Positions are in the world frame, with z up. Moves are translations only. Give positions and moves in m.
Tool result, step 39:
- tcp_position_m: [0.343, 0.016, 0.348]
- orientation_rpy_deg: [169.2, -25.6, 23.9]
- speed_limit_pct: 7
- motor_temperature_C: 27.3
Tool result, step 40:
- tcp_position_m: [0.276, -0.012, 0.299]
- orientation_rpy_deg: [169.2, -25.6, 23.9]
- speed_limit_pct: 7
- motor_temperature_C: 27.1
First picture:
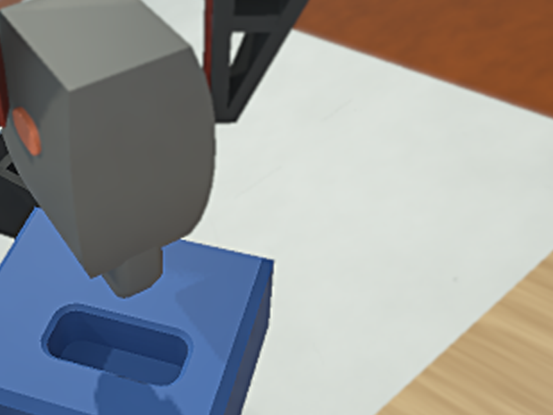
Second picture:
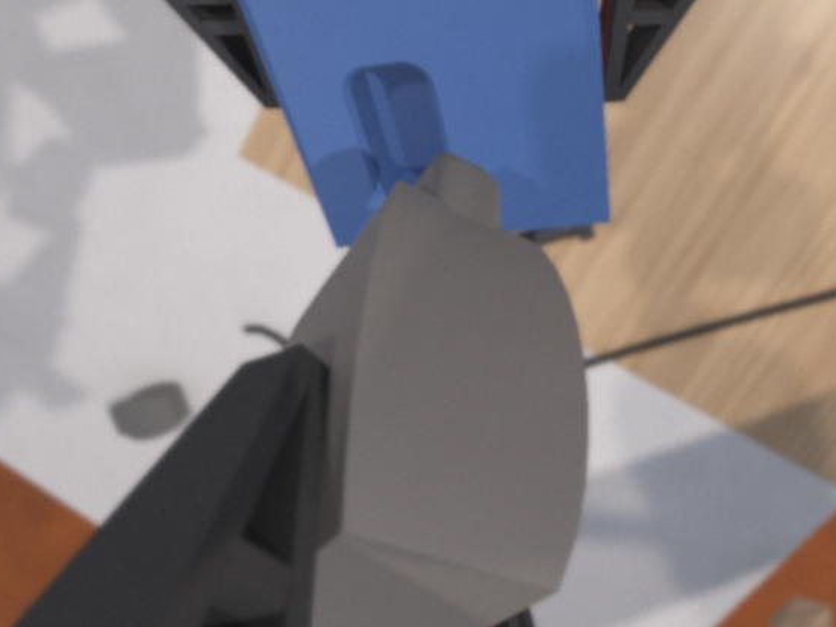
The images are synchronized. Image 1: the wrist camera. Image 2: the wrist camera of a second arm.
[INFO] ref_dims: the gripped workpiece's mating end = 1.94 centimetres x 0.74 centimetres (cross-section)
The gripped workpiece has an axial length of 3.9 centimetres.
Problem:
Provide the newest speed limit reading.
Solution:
7%

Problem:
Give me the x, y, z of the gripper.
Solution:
[0.276, -0.012, 0.299]

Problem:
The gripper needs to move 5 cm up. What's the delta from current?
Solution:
[0.000, 0.000, 0.050]
